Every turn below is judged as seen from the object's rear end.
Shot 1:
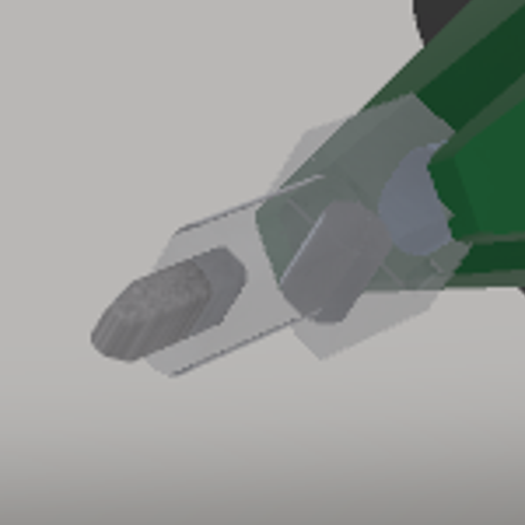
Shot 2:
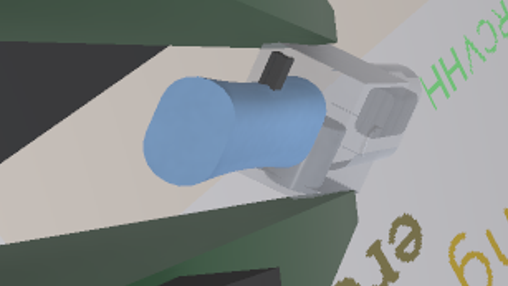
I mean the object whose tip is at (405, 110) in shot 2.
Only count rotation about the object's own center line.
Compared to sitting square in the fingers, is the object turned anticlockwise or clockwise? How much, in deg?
clockwise, 31°

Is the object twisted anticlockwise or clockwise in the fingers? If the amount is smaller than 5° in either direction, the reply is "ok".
clockwise
